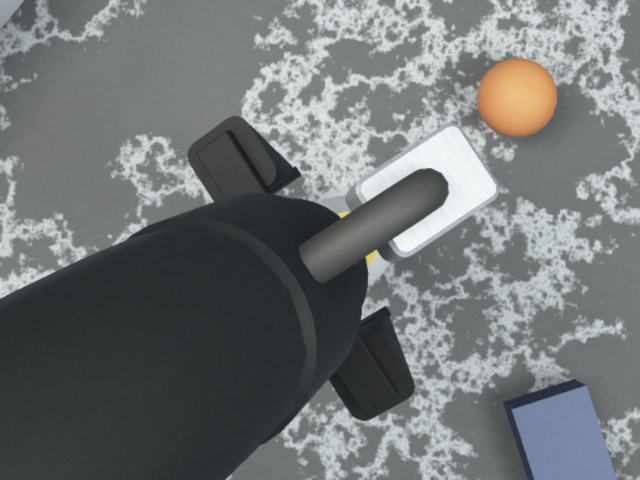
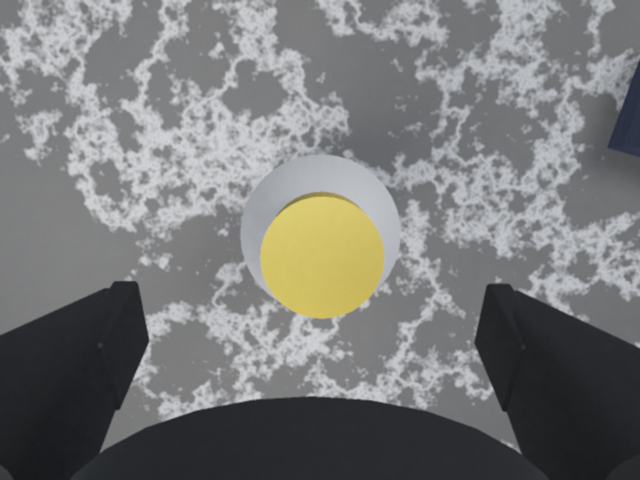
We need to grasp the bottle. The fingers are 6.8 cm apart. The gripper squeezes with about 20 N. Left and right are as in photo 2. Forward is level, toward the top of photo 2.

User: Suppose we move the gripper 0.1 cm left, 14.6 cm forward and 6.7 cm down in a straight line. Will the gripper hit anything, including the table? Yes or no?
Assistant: No
